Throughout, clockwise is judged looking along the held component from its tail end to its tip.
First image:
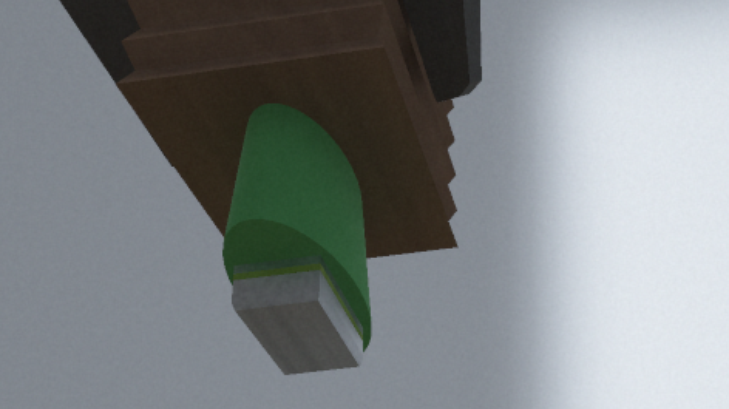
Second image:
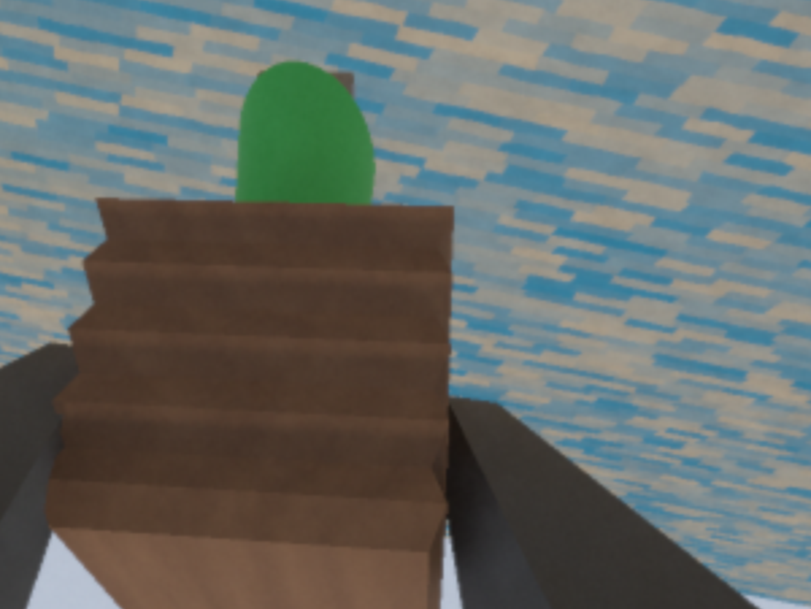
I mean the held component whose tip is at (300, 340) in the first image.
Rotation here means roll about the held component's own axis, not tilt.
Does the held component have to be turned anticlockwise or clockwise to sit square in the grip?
Clockwise
